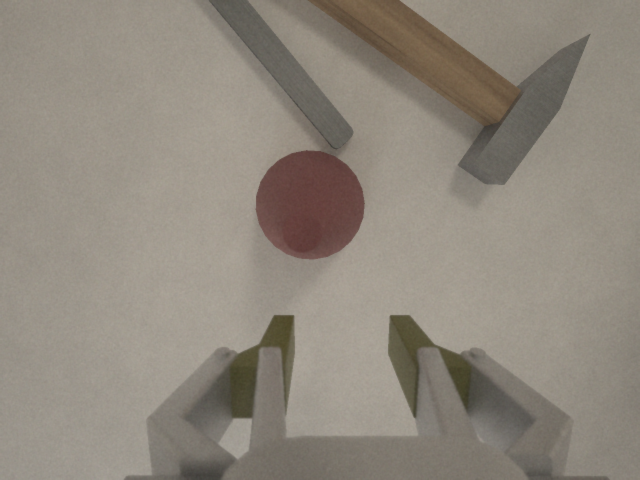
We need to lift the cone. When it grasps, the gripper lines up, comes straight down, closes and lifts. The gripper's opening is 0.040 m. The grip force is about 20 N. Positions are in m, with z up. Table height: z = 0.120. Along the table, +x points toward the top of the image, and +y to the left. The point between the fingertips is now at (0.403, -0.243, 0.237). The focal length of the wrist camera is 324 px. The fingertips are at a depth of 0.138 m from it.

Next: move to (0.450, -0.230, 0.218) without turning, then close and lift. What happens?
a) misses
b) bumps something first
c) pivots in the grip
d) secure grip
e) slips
d

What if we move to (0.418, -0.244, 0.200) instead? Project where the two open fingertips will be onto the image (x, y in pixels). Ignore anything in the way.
(300, 274) and (375, 275)

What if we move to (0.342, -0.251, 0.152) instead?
(315, 356) and (370, 356)

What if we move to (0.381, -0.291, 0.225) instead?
(396, 364) and (480, 364)

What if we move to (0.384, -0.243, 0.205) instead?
(299, 337) and (374, 338)

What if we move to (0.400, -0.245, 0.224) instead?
(299, 327) and (384, 327)

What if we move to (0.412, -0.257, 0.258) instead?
(327, 338) and (439, 338)

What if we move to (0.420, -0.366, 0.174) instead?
(503, 259) and (569, 259)

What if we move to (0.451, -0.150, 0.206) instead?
(107, 213) and (188, 214)
